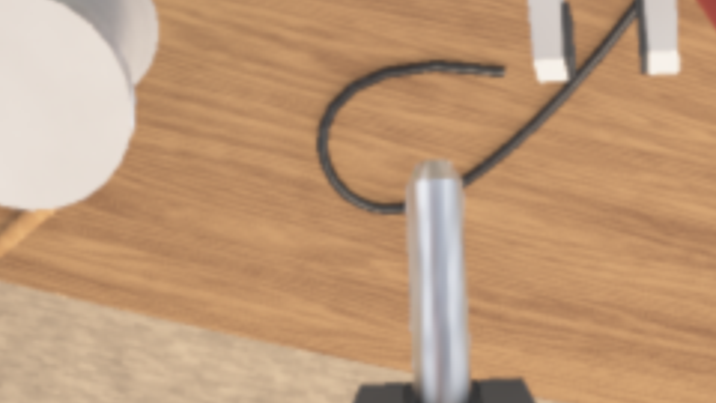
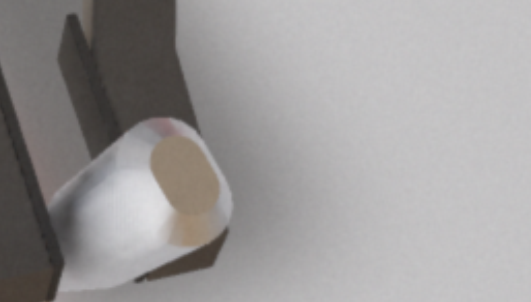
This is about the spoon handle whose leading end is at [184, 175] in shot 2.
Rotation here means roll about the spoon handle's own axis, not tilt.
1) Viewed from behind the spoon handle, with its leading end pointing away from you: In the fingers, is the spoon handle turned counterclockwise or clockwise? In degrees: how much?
clockwise, 15 deg
